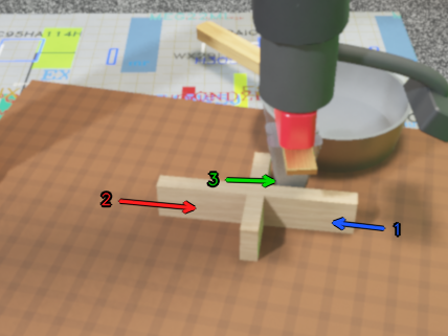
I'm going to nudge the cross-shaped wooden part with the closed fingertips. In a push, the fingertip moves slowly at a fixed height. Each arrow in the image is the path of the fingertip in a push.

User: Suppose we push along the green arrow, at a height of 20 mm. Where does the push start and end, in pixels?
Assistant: From [227, 179] to [272, 181]

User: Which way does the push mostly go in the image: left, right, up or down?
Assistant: right

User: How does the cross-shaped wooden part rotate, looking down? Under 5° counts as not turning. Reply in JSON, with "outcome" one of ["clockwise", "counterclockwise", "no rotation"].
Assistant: {"outcome": "clockwise"}
